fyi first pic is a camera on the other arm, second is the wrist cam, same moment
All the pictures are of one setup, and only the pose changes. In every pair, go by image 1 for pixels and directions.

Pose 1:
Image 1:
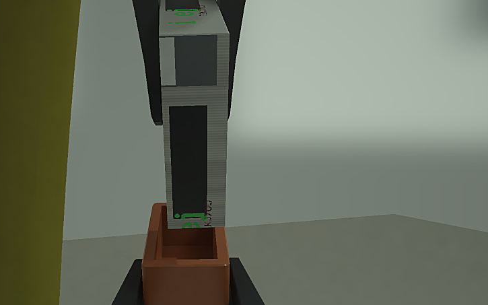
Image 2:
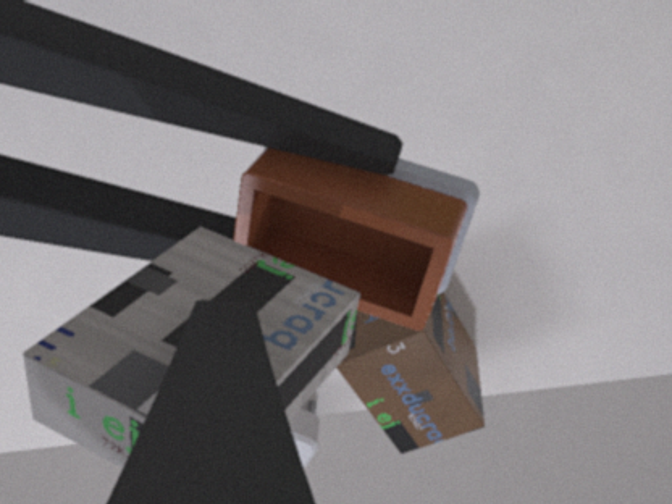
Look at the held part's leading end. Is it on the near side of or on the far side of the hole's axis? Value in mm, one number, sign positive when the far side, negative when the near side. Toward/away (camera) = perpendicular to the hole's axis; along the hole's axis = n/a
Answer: -7.4
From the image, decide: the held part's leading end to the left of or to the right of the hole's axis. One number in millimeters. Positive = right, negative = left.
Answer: 2.1
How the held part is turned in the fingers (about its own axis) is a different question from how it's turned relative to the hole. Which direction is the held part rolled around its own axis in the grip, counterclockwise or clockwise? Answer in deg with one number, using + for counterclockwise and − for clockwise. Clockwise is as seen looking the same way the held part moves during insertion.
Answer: 2
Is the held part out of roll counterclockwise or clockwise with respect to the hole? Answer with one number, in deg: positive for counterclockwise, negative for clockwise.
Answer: 3
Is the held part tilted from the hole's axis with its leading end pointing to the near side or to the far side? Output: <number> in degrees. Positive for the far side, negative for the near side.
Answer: 10
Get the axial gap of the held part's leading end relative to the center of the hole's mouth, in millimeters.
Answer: 15.0

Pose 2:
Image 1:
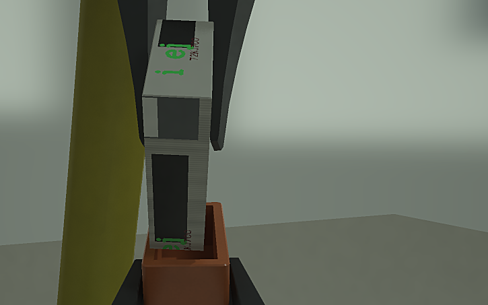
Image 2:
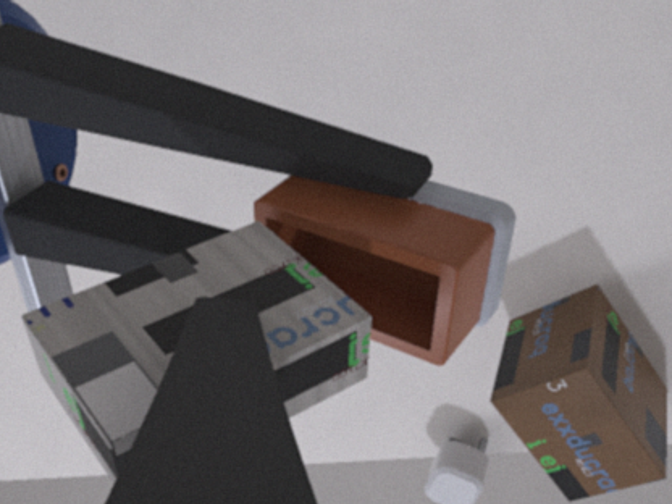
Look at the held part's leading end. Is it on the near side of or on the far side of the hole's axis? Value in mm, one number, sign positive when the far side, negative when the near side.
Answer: -2.2
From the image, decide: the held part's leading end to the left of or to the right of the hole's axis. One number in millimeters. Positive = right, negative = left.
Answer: -1.8
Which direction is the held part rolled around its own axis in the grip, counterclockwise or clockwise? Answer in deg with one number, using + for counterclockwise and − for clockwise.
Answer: 4
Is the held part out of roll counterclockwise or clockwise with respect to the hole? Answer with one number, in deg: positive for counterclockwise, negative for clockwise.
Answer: -2
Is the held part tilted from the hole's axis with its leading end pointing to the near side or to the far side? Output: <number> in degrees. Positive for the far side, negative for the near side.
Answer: 22
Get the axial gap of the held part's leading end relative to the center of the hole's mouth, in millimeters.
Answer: 9.2

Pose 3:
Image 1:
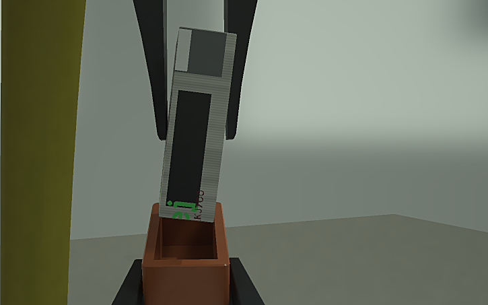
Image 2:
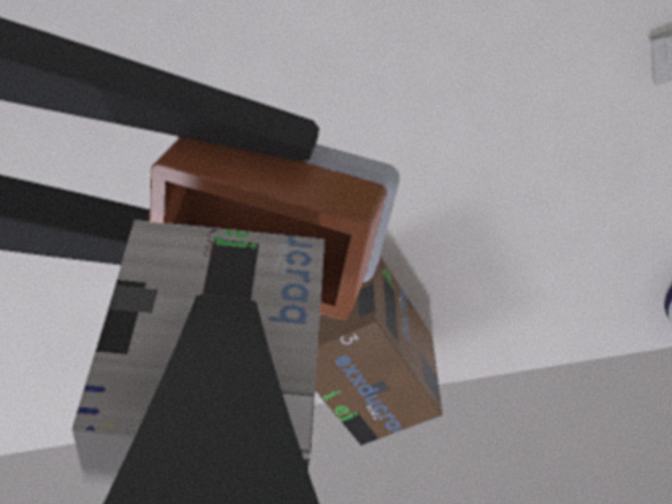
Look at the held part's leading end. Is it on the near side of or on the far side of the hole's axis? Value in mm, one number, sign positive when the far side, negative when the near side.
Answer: -2.1
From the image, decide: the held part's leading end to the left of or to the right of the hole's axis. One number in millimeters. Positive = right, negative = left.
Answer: -0.8
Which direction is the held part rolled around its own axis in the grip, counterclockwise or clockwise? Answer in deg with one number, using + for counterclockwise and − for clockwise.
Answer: 4
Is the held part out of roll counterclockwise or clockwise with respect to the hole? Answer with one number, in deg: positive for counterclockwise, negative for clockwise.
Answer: 3
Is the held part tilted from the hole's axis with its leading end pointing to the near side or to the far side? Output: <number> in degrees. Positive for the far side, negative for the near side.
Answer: -14
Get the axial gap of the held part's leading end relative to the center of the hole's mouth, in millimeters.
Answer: 7.7

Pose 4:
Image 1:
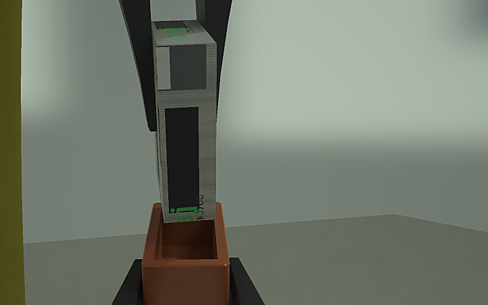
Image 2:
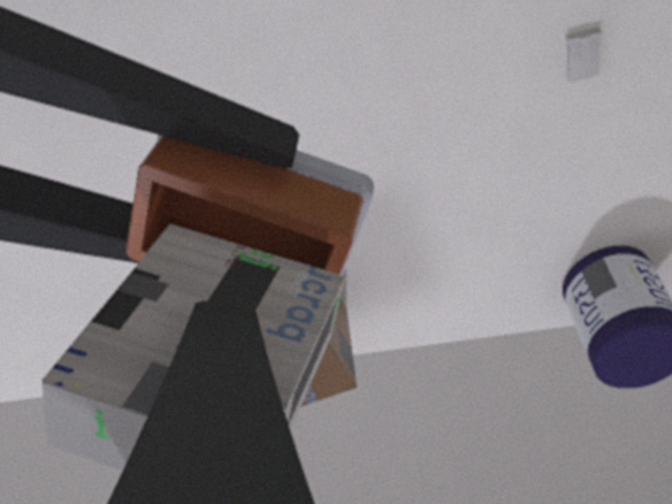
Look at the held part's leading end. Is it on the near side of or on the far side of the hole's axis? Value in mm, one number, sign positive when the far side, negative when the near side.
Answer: 6.1
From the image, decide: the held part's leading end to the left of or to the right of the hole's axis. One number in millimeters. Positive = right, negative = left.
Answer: -0.8
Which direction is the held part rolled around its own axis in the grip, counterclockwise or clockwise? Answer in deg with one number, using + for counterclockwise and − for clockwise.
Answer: 0
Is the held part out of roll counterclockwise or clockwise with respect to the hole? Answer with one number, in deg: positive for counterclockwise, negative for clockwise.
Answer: 7
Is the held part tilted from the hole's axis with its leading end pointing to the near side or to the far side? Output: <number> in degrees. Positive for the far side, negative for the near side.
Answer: 5
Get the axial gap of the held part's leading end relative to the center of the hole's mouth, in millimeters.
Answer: 9.4

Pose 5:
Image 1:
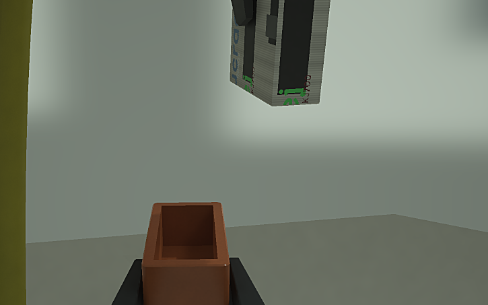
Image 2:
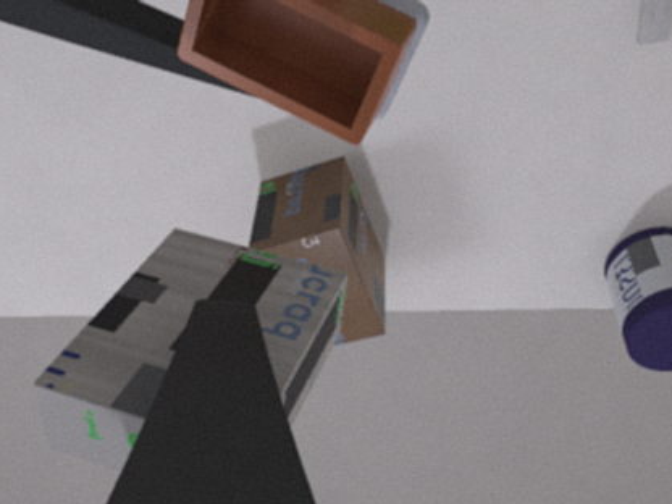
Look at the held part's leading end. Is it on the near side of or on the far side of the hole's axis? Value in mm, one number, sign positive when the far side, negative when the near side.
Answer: 18.8
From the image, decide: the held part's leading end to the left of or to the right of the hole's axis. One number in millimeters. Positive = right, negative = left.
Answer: 25.2
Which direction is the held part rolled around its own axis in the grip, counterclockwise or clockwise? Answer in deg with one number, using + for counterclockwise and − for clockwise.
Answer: 5
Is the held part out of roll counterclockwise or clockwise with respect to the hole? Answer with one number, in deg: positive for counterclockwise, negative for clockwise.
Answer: 15
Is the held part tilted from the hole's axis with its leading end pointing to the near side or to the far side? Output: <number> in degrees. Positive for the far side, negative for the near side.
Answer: 2
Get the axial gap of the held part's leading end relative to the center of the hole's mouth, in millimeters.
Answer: 38.5

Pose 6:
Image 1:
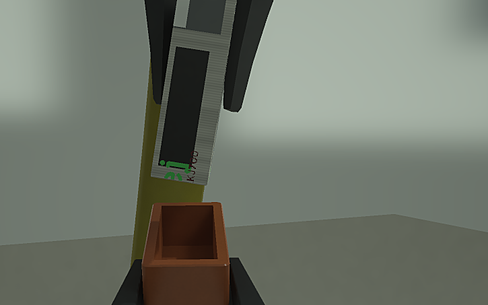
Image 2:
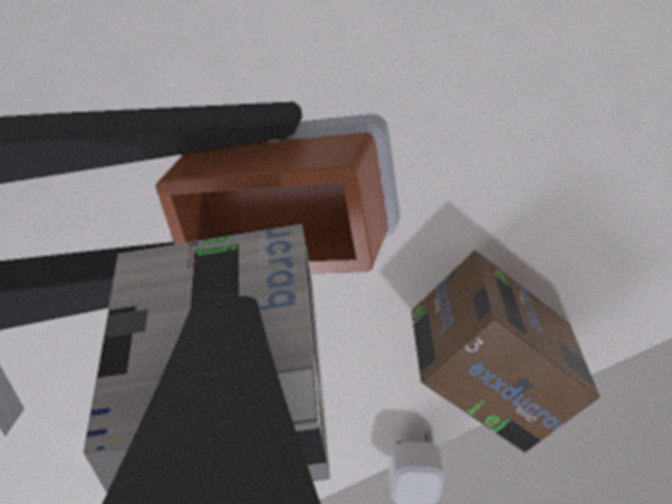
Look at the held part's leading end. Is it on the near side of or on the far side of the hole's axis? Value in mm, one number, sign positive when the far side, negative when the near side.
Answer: -3.3
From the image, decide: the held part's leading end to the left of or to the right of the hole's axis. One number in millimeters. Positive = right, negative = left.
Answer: -0.7
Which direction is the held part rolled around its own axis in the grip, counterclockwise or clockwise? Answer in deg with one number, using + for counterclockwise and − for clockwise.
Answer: 18
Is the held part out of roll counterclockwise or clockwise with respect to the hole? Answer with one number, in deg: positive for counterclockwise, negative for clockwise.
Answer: -4
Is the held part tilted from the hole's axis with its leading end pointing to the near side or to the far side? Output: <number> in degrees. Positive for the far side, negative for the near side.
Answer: -17
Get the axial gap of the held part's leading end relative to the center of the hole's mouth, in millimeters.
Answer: 17.6
